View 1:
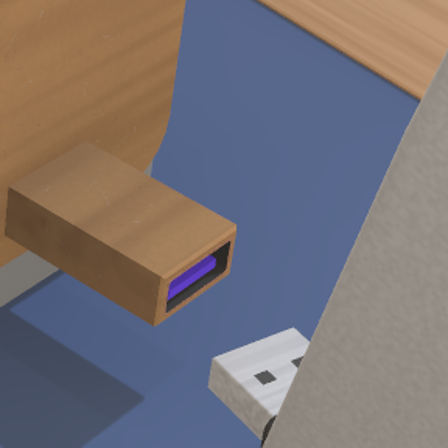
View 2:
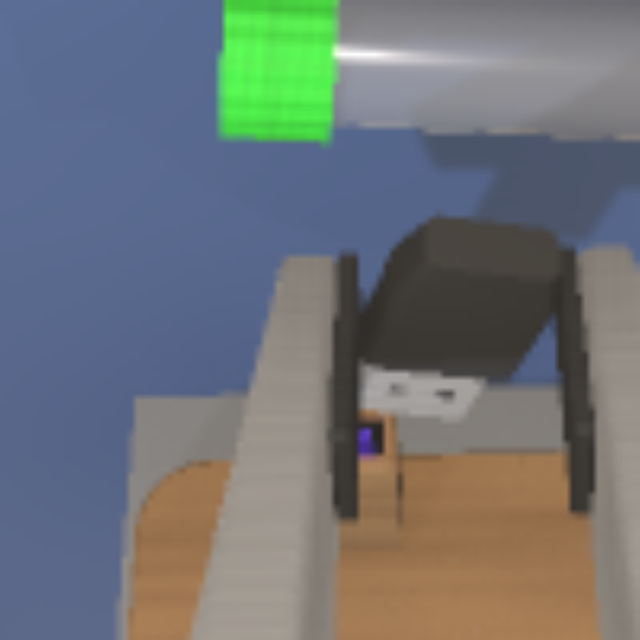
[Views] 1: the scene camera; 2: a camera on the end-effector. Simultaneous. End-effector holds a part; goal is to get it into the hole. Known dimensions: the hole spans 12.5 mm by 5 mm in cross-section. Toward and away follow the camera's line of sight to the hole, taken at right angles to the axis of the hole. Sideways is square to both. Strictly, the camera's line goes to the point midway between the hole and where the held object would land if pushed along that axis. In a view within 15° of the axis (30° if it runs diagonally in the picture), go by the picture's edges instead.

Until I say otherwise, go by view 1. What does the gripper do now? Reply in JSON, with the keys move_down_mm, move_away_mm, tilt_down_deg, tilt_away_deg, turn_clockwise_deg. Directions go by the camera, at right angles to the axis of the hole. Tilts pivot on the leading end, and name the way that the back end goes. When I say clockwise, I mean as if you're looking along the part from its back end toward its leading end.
{"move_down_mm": -5.0, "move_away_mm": 8.7, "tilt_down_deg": -10, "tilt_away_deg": 13, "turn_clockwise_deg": 0}
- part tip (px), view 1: (250, 356)
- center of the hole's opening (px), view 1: (198, 276)
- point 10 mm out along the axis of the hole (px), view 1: (263, 314)
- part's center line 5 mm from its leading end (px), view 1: (277, 381)
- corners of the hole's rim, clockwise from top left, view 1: (169, 282), (231, 239), (225, 270), (164, 314)
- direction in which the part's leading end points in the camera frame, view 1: [-0.53, -0.48, 0.70]
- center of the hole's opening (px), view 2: (329, 438)
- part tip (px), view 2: (408, 396)
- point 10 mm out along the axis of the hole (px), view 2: (323, 399)
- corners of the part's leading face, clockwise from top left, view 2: (355, 372), (461, 383), (462, 420), (354, 409)
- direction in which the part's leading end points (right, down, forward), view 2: [-0.26, 0.50, 0.83]
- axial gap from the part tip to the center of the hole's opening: 15 mm
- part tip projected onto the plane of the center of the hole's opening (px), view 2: (413, 453)
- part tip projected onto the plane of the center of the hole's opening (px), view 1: (151, 296)
